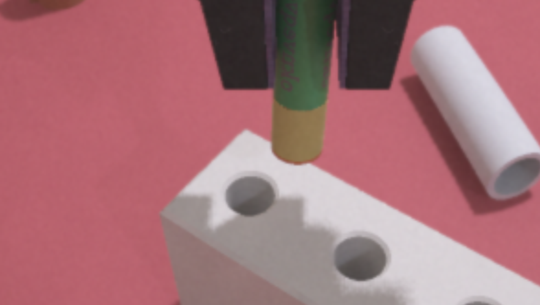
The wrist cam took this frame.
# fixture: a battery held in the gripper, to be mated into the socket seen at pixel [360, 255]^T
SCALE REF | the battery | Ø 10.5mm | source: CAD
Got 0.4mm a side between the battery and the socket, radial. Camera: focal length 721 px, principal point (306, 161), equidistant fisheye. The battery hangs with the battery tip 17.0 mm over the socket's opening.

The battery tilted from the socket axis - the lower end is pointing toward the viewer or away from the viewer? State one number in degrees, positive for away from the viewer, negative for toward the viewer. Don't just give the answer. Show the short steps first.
Lower end at (296, 148)
30 mm back along its center line: (305, 24)
If it were straight, that would be at (299, 32)
The difference has a component of 8.4 px away from the viewer
At about 3.59 px/mm, that's 8.4 / 3.59 = 2.3 mm
Its top leans asin(2.3 / 30) = 4° that way, so its lower end points toward the viewer
Answer: -4

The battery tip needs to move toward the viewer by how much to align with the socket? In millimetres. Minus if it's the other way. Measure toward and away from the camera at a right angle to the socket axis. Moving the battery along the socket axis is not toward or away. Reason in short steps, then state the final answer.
Lower end at (296, 148), socket at (360, 255)
Gap along the axis ≈ 17.0 mm
Pushed straight in, it lands at (295, 199)
Its miss has a component of 51.0 px away from the viewer
Scale that way ≈ 3.79 px/mm
Offset = 51.0 / 3.79 = 13.5 mm
Answer: 13.5

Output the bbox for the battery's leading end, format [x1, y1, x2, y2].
[271, 131, 321, 165]

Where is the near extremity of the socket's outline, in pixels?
(359, 278)

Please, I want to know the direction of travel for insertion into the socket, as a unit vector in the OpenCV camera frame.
[-0.02, 0.65, 0.76]
